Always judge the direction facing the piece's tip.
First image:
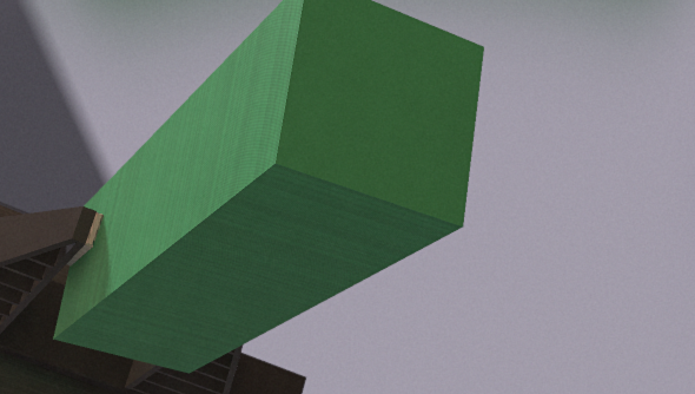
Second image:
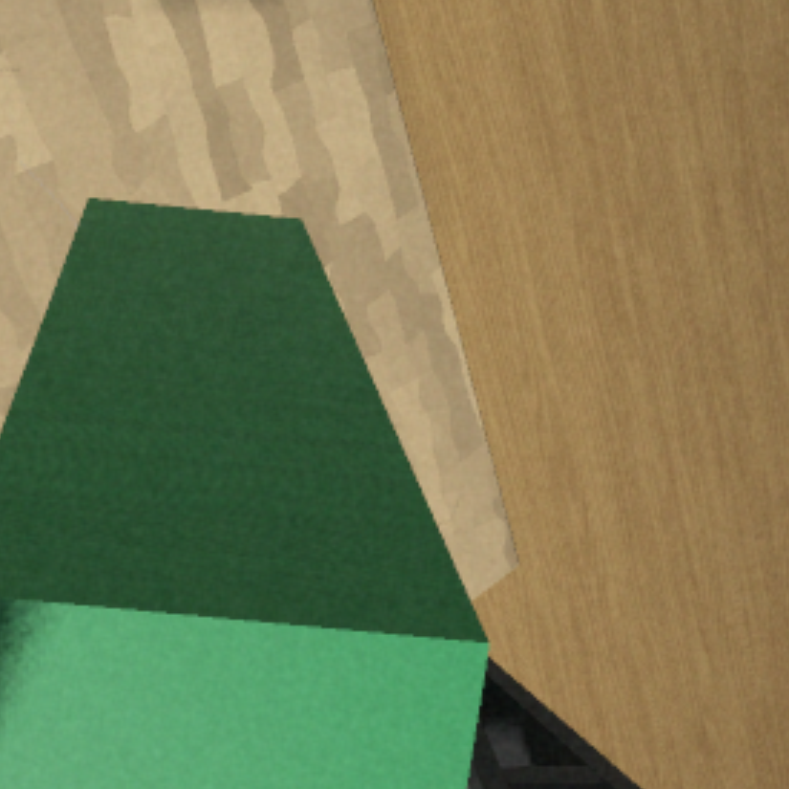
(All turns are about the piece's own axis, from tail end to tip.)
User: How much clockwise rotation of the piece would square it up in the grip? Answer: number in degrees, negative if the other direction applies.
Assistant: +6
